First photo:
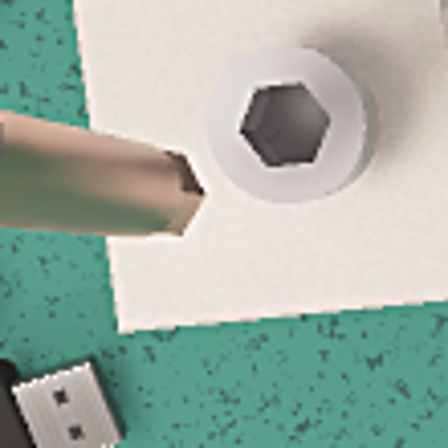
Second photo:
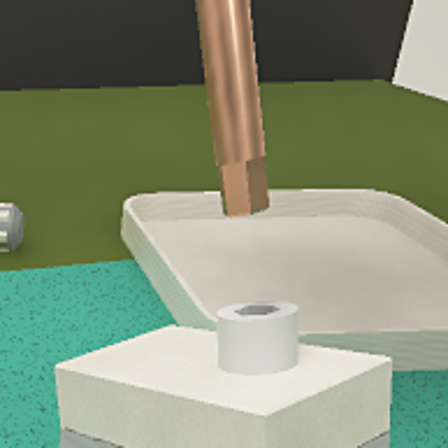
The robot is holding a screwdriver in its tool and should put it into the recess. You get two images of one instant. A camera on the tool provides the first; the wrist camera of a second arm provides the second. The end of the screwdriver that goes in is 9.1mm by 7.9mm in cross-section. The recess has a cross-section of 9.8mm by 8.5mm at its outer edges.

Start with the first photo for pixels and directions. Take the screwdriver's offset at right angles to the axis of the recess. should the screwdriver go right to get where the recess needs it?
yes
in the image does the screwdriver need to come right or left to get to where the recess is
right
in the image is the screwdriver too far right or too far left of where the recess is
too far left
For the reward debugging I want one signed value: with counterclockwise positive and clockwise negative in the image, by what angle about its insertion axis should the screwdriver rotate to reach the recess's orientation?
9°
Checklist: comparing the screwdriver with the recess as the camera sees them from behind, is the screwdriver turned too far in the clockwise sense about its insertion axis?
Yes
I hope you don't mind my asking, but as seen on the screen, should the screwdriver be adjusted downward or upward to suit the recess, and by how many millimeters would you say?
Upward, 7 mm
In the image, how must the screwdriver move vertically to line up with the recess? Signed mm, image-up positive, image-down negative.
+7 mm
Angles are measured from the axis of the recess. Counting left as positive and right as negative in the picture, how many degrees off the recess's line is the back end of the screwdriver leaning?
3°
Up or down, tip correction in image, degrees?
Up 4°
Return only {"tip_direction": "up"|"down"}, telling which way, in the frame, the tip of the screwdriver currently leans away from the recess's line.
{"tip_direction": "down"}
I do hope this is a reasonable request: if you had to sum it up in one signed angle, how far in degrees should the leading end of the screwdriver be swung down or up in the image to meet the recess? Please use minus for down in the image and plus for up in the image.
+4°
